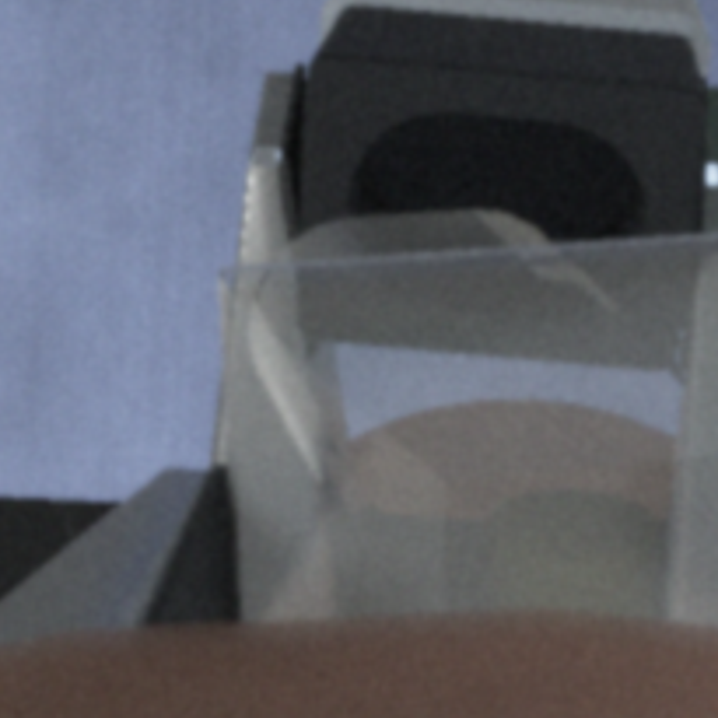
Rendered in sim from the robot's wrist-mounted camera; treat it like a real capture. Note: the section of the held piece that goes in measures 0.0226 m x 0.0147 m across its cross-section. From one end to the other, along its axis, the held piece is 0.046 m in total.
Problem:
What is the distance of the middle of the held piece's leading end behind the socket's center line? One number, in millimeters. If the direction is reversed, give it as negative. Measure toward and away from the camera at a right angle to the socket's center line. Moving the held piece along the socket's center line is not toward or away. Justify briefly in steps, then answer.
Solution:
Tip at (409, 315), socket at (496, 218)
Gap along the axis ≈ 19.6 mm
Pushed straight in, it lands at (428, 239)
Its miss has a component of 34.1 px away from the viewer
Scale that way ≈ 12.88 px/mm
Offset = 34.1 / 12.88 = 2.6 mm
Final answer: +2.6
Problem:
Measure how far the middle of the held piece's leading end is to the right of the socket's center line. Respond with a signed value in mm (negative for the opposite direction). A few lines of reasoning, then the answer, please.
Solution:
Tip at (409, 315), socket at (496, 218)
Gap along the axis ≈ 19.6 mm
Pushed straight in, it lands at (428, 239)
Its miss has a component of 63.3 px to the left
Scale that way ≈ 13.1 px/mm
Offset = 63.3 / 13.1 = 4.8 mm
Final answer: -4.8
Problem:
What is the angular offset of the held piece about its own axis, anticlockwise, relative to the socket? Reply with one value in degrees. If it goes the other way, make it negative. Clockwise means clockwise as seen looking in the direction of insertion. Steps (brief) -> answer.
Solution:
Across its tip, its midline runs from (256, 326) to (556, 304)
Matched to the socket, that would run from (256, 316) to (556, 314)
So it's rolled about 4° anticlockwise
Final answer: +4
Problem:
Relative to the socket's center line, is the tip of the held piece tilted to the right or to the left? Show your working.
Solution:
Tip at (409, 315)
30 mm back along its center line: (542, 484)
If it were straight, that would be at (369, 476)
The difference has a component of 171.3 px to the right
At about 18.02 px/mm, that's 171.3 / 18.02 = 9.5 mm
Its tail end leans asin(9.5 / 30) = 18° that way, so its tip points to the left
Final answer: Left
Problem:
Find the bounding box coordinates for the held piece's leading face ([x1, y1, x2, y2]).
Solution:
[255, 211, 556, 416]
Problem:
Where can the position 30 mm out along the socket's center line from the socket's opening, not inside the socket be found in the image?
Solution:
(479, 339)
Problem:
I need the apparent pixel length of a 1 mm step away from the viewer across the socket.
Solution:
13.0
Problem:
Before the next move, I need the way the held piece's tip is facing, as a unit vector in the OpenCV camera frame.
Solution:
[-0.28, -0.45, 0.85]
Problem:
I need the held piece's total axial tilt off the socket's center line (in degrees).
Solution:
19
